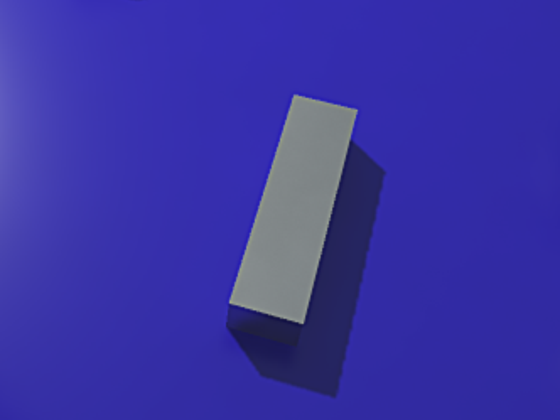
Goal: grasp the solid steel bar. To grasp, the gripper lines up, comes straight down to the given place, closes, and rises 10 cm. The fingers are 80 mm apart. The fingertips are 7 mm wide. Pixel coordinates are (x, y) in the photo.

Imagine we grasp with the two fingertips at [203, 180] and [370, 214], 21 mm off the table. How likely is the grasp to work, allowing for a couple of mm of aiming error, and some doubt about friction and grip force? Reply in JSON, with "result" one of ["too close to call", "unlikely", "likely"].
{"result": "too close to call"}
